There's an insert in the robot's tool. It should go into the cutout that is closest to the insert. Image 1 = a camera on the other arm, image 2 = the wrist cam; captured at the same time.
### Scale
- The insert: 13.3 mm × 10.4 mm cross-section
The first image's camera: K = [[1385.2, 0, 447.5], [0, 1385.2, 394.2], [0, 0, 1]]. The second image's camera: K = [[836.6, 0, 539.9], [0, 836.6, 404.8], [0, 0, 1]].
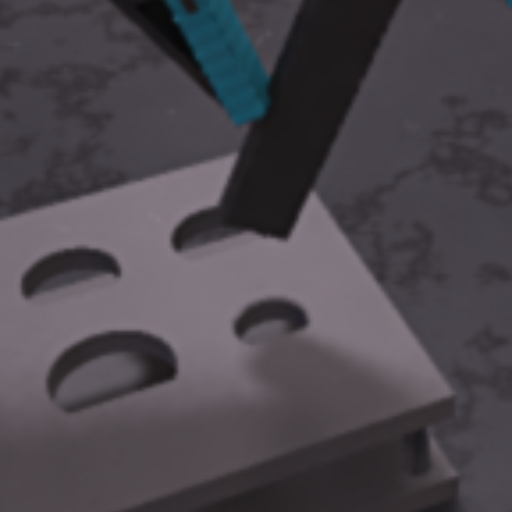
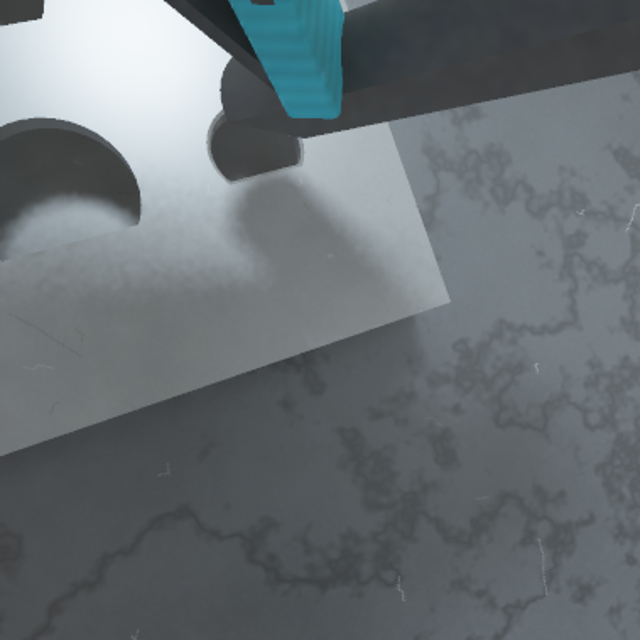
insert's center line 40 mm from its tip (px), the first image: (338, 29)
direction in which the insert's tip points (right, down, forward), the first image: [-0.41, 0.63, 0.66]
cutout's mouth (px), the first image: (271, 322)
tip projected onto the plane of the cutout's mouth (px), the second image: (256, 148)
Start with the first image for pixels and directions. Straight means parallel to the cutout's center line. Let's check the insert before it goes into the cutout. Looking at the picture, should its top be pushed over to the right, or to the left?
Left
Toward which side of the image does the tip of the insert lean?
Left
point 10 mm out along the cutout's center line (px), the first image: (264, 279)
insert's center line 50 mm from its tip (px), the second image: (555, 22)
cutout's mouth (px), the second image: (256, 147)
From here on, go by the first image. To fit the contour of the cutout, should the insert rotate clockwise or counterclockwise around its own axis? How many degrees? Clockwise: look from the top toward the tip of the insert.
counterclockwise, 19°
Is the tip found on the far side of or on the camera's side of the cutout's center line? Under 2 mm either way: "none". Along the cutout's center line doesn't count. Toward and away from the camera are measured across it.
none
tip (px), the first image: (254, 218)
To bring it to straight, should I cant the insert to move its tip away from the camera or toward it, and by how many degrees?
Tip toward the camera, 8°
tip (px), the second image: (268, 101)
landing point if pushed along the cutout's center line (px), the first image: (271, 322)
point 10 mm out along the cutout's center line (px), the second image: (260, 129)
